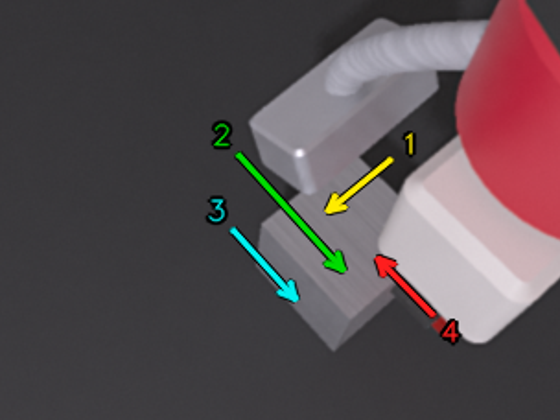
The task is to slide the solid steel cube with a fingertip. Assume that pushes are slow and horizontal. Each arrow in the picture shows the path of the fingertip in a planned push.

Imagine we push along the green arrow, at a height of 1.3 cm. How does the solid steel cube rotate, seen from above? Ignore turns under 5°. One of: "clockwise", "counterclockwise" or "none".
none
